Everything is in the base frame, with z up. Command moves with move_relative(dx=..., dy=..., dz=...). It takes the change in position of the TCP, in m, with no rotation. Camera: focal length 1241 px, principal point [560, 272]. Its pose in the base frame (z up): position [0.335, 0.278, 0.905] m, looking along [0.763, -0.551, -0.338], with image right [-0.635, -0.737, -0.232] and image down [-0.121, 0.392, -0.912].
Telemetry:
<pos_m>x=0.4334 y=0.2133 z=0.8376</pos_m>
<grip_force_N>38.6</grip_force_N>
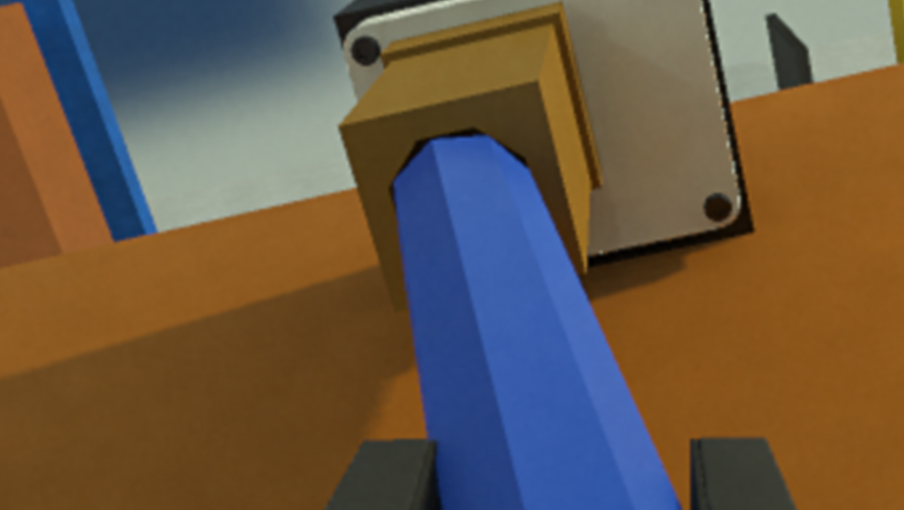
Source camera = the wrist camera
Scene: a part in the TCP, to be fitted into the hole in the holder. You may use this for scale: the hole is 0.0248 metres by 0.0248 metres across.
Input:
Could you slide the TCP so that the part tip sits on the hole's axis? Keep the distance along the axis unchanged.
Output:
move_relative(dx=0.0002, dy=0.0003, dz=-0.0010)
